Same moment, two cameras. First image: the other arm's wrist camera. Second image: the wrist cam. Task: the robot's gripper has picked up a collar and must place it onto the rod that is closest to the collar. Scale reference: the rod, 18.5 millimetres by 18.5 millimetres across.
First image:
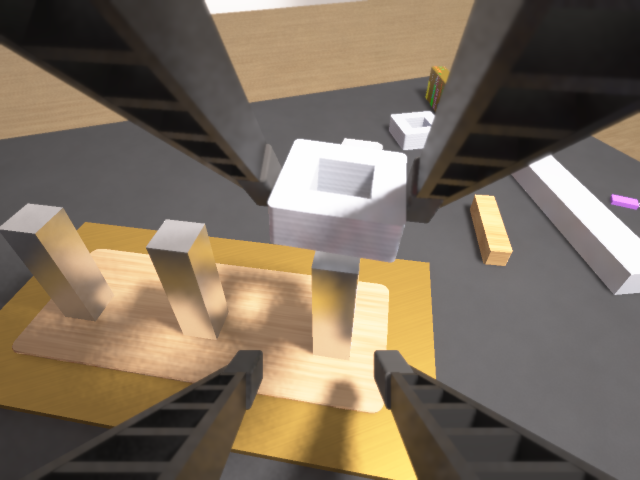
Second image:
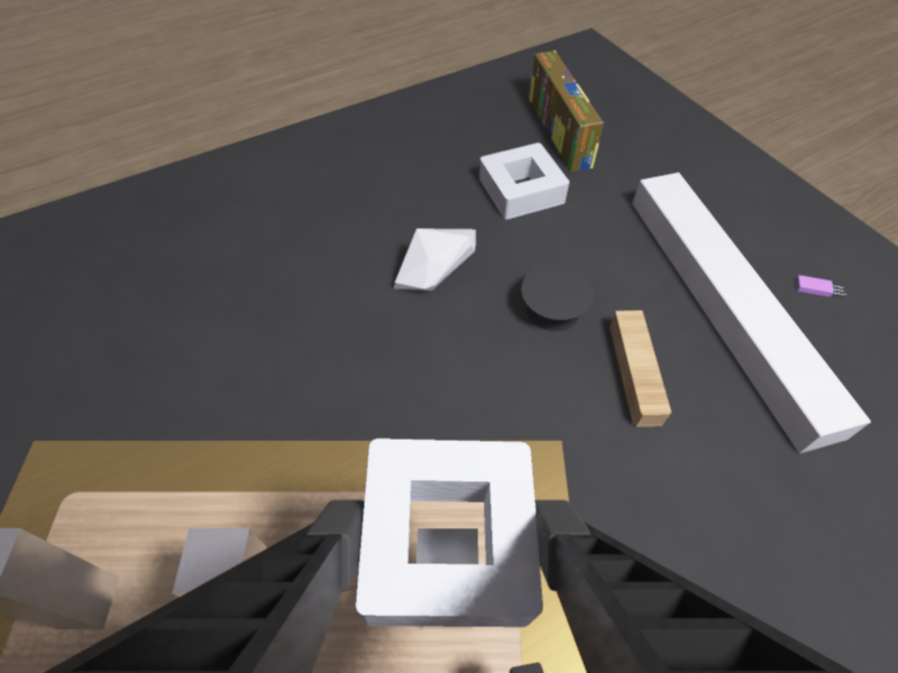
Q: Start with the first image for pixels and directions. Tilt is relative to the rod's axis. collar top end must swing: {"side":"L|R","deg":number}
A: {"side":"L","deg":3}
